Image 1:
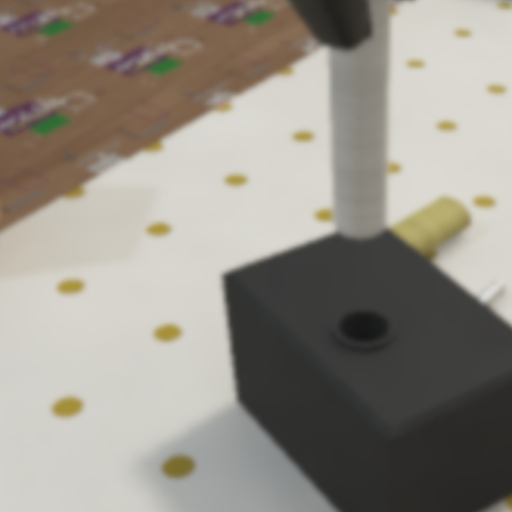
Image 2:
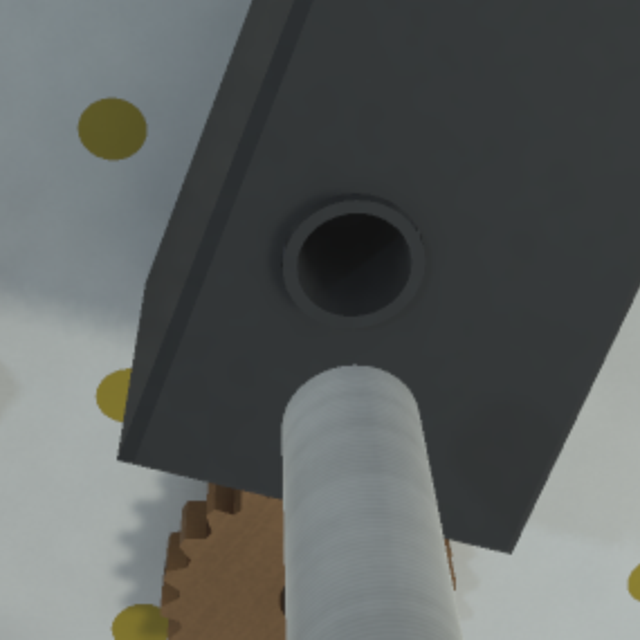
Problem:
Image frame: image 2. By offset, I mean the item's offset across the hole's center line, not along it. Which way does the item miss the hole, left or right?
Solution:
left
